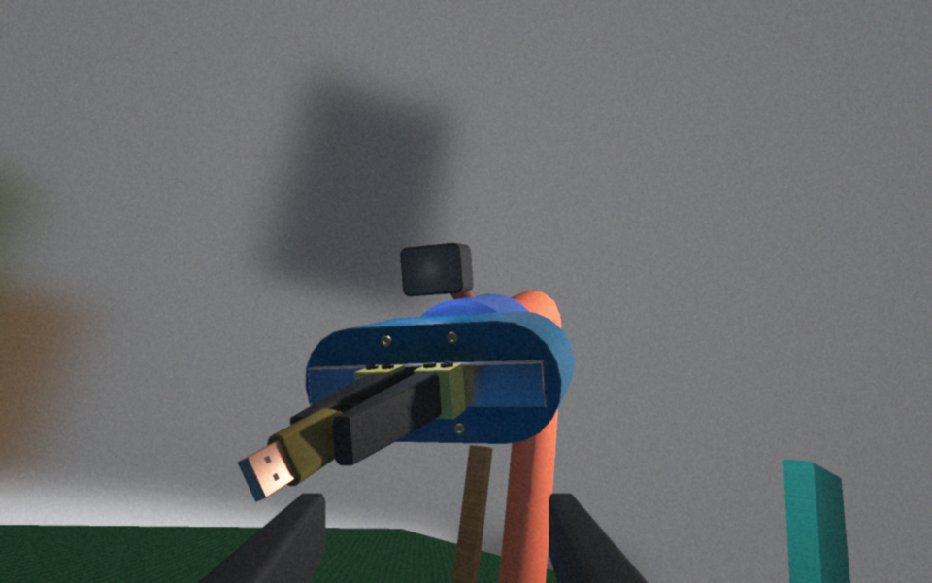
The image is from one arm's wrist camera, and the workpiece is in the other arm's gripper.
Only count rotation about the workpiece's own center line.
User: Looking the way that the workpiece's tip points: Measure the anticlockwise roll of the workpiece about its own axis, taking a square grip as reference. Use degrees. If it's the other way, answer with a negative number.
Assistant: -23
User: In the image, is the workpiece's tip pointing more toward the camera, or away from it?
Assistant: toward
